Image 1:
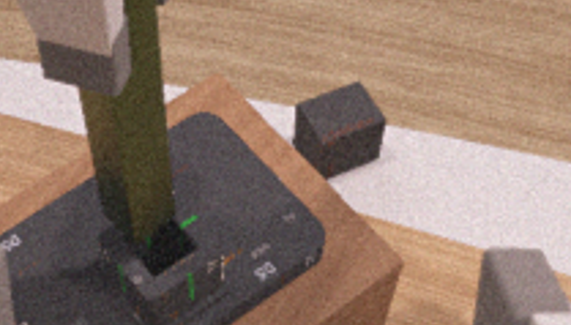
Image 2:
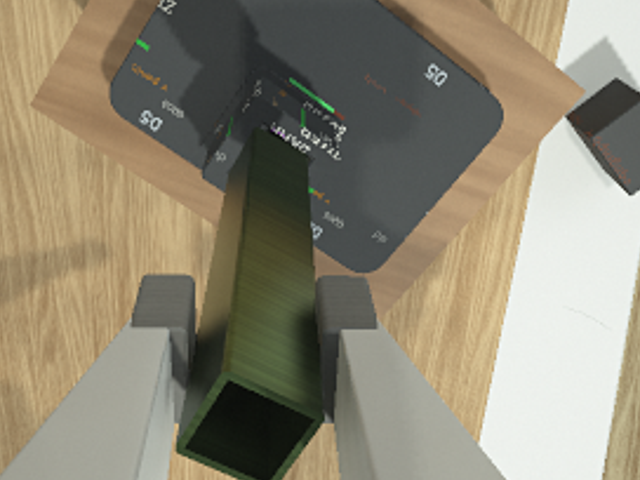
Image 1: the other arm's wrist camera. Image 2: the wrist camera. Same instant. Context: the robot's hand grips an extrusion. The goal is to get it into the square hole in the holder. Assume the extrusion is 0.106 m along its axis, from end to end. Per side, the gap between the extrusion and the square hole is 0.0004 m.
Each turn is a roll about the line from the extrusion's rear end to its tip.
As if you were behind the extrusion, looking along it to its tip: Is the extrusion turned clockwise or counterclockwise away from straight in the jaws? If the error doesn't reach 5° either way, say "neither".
clockwise

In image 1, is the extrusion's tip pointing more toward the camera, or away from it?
away
